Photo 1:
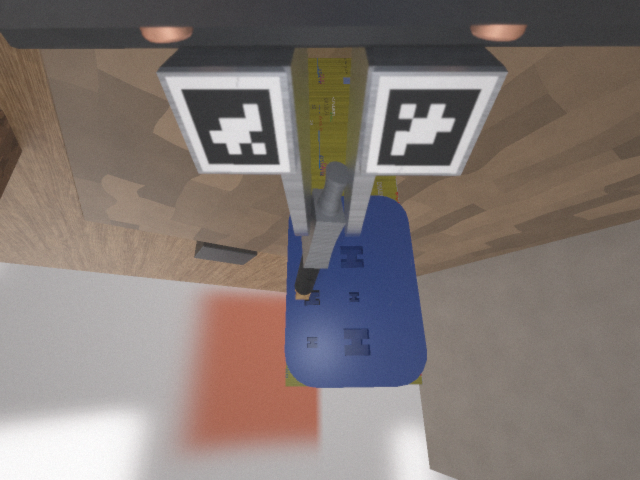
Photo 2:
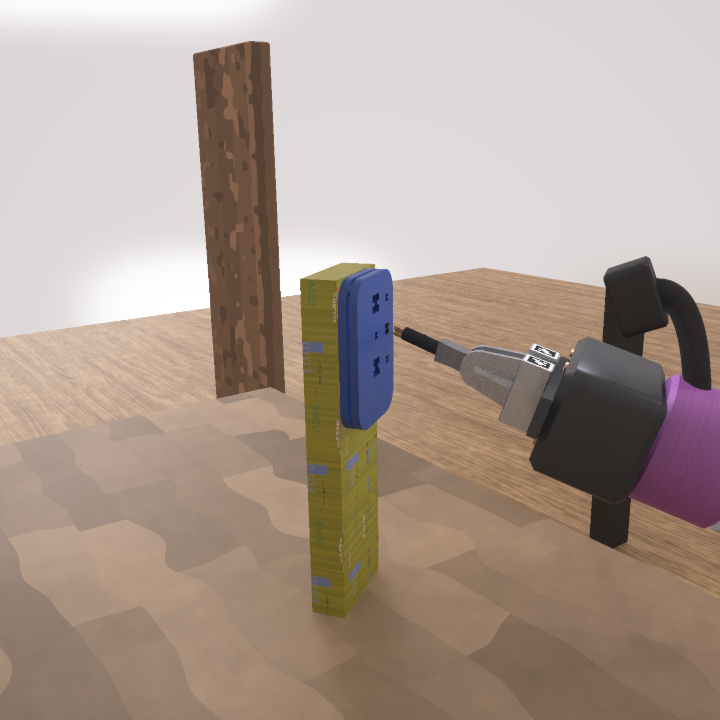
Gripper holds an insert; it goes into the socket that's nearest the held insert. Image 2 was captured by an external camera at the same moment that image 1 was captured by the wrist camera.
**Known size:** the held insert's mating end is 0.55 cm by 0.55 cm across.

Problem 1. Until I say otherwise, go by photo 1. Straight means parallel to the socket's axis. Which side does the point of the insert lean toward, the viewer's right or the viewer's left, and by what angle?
The viewer's left, 11°

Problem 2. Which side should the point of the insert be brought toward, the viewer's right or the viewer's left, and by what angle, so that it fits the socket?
The viewer's right, 11°

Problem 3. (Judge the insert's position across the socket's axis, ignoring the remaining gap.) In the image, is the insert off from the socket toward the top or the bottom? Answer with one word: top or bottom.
top

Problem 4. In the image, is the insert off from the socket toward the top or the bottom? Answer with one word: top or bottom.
top

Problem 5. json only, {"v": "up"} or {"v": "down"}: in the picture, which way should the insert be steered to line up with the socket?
{"v": "down"}

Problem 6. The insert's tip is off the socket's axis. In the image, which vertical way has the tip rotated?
Down

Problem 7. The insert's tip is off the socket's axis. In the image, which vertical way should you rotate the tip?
Up

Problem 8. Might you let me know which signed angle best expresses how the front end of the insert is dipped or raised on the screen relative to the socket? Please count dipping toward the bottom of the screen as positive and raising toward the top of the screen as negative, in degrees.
+17°

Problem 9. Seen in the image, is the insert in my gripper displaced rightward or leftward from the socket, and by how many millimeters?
Leftward, 4.5 mm

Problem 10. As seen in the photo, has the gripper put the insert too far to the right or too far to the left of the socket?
It has put it too far to the left.

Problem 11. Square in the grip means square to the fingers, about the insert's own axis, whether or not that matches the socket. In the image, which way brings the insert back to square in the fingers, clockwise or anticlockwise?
clockwise

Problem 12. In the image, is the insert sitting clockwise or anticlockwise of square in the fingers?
anticlockwise

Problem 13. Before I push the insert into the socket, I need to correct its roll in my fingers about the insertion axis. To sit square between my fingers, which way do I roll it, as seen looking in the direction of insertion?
Clockwise
